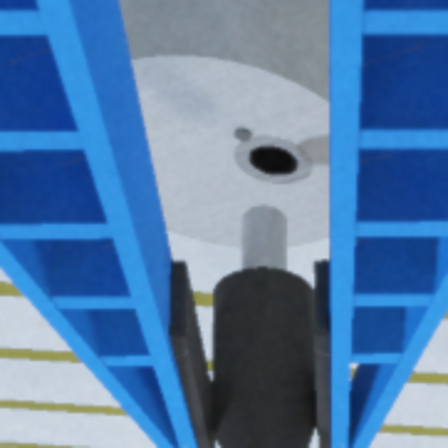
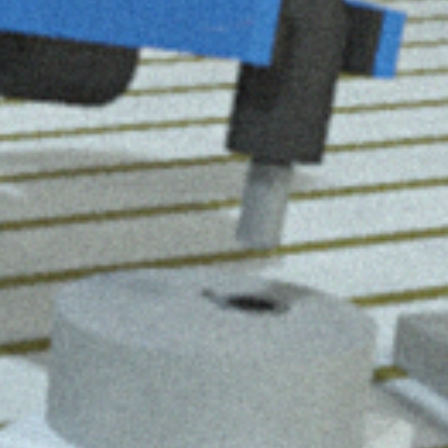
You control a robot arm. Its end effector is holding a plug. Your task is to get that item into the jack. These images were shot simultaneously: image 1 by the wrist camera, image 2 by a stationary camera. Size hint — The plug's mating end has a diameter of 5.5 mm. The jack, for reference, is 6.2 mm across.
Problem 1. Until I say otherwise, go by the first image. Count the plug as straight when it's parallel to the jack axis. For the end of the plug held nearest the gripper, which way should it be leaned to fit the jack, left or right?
left
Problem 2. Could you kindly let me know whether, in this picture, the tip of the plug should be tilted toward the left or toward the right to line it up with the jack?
The tip should be tilted toward the right.
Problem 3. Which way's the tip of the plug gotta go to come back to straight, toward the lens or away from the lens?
Toward
